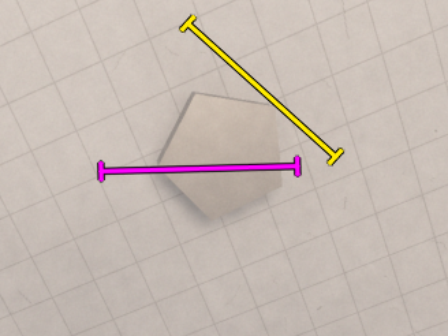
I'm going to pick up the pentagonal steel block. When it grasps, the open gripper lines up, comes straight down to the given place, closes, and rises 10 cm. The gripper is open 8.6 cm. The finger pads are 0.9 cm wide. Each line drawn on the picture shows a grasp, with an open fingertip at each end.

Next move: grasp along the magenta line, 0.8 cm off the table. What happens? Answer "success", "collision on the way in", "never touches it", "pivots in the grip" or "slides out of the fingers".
success
